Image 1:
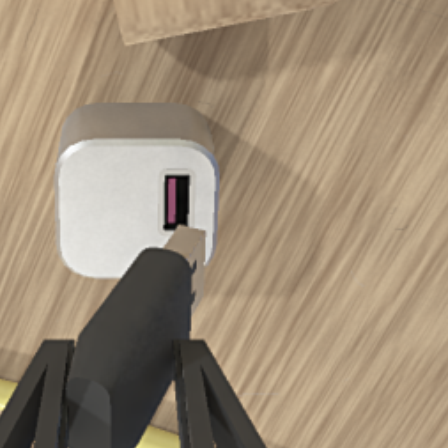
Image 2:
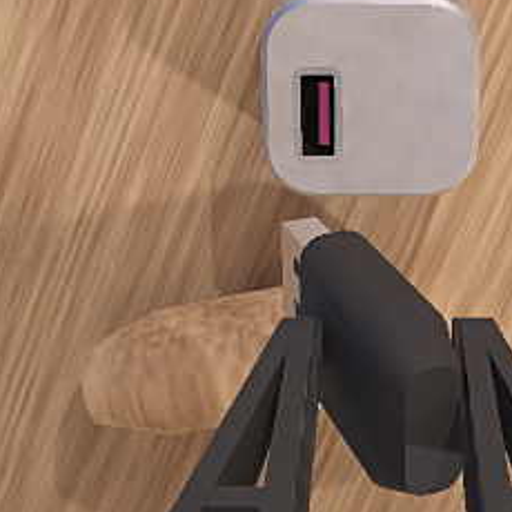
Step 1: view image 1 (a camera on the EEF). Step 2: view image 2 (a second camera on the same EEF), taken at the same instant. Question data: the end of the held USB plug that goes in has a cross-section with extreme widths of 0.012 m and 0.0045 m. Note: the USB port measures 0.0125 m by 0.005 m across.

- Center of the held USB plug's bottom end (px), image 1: (191, 260)
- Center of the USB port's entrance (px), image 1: (176, 202)
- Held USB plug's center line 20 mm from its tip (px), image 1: (145, 333)
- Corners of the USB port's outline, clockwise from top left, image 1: (164, 173), (190, 173), (188, 231), (163, 231)
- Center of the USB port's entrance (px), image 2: (317, 115)
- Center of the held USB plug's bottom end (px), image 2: (299, 266)
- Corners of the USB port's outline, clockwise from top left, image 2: (300, 74), (334, 74), (334, 155), (301, 155)
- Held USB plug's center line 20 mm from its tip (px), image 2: (359, 340)
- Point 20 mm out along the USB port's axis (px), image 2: (308, 161)
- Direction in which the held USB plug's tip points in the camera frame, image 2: [-0.38, -0.18, 0.91]
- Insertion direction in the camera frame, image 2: [0.00, -0.20, 0.98]
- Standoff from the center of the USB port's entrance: 34 mm
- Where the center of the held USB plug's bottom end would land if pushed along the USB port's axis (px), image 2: (316, 167)
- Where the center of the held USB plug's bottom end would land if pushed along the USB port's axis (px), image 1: (178, 165)
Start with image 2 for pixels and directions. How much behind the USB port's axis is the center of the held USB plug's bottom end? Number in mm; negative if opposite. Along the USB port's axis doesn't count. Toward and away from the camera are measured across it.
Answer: 8
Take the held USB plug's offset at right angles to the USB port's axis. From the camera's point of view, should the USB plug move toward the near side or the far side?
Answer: Toward the near side.
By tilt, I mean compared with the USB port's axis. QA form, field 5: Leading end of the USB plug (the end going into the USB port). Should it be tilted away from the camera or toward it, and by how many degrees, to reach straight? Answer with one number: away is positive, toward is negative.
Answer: -4.8°
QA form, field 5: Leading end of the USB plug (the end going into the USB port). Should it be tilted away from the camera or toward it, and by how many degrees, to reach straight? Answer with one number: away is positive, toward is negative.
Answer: -4.8°
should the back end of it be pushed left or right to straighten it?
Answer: left
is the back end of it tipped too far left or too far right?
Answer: right
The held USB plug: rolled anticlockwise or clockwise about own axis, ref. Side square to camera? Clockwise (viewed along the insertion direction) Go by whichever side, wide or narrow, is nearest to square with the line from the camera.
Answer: Clockwise
